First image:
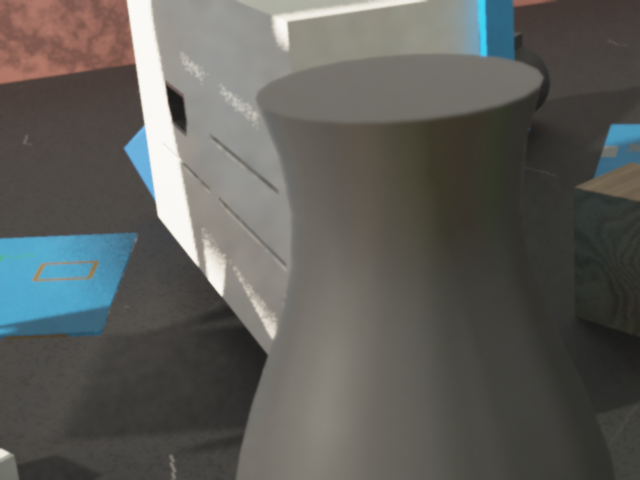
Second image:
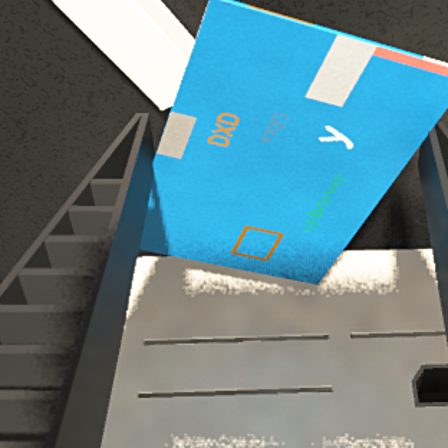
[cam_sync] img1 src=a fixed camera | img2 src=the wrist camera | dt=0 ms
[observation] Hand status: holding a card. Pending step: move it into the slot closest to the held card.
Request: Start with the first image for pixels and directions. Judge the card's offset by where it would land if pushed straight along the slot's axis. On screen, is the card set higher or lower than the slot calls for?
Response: lower

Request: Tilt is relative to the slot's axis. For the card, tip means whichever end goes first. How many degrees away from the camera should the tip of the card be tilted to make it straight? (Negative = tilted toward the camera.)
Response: 18°

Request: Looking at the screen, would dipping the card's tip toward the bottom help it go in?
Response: No
